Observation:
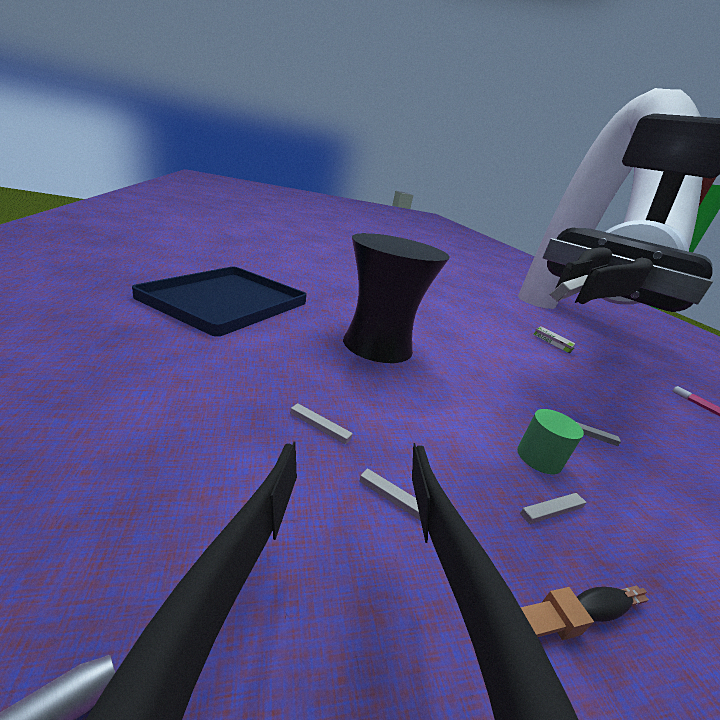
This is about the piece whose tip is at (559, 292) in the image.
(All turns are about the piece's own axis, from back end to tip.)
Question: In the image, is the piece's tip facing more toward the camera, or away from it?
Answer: Toward
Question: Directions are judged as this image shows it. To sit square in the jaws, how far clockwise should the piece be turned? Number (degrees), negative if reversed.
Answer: -24
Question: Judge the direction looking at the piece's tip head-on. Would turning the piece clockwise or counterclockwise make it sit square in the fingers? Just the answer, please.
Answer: Counterclockwise
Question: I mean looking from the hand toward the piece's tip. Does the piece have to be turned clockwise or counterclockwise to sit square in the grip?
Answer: Clockwise
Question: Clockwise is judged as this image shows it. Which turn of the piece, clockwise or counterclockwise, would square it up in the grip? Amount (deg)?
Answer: 24° counterclockwise
